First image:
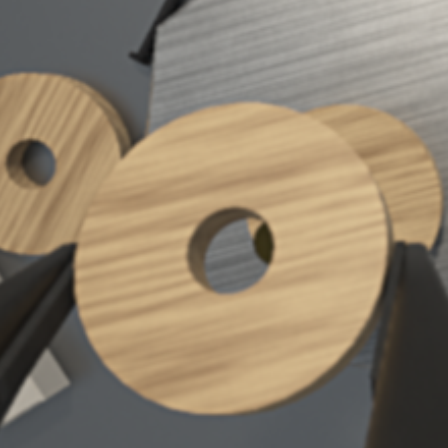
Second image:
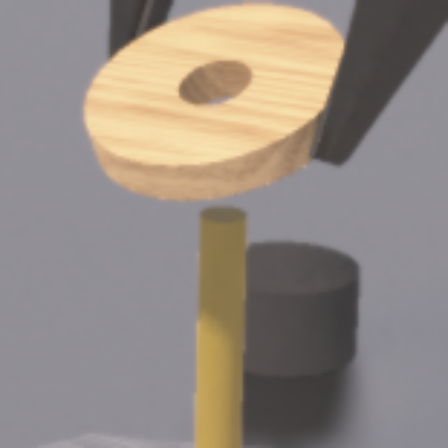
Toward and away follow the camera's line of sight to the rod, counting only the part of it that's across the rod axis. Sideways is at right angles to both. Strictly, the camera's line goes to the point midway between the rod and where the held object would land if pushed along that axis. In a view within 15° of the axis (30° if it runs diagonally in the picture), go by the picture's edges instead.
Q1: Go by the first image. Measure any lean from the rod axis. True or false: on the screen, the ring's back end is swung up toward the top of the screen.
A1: True
